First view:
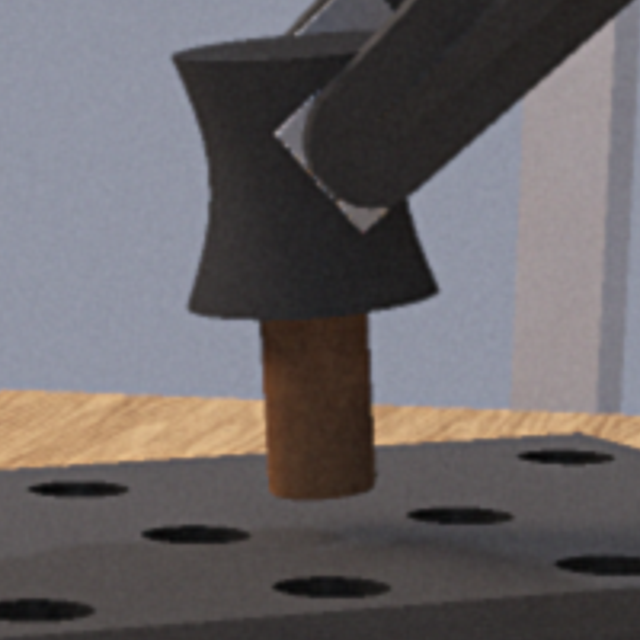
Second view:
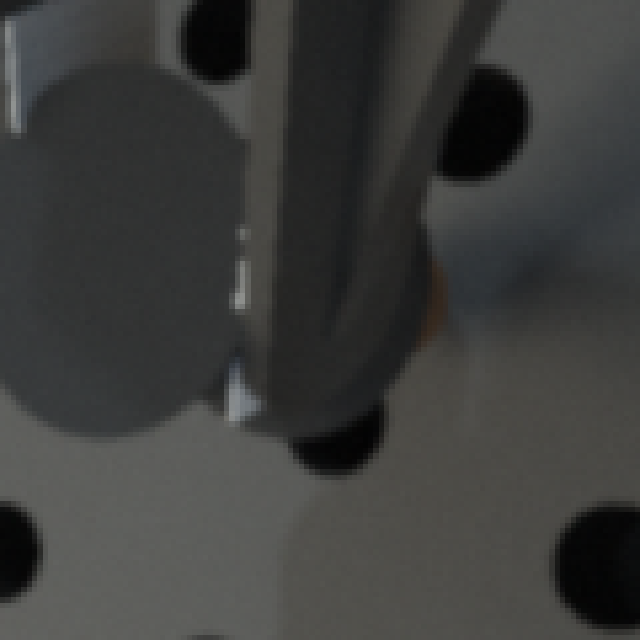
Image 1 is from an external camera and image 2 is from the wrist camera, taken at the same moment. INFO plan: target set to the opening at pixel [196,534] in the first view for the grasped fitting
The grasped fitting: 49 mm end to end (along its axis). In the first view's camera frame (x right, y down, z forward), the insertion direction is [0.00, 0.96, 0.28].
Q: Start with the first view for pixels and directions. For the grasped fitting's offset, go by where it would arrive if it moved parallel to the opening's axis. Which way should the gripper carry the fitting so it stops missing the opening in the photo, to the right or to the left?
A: It should carry it to the left.

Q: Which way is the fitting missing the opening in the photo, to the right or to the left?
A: It's missing it to the right.

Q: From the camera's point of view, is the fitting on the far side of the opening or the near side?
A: The far side

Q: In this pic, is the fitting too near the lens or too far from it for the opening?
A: Too far

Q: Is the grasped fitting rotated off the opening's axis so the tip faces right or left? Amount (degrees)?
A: right, 5°

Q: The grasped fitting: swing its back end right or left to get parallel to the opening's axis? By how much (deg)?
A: right, 5°

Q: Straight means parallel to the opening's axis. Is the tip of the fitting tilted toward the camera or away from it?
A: away
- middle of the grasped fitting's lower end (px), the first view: (322, 489)
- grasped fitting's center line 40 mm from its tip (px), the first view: (303, 125)
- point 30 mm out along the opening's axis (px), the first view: (201, 262)
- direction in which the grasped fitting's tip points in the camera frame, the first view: [0.09, 0.95, 0.31]
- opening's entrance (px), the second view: (334, 420)
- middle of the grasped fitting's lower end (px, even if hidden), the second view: (395, 300)
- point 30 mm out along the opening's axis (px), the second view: (184, 388)
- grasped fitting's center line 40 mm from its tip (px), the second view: (168, 262)
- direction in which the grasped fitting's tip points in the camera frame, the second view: [0.58, -0.02, 0.82]
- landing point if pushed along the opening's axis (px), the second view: (414, 308)
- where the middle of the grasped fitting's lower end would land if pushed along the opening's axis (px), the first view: (321, 530)
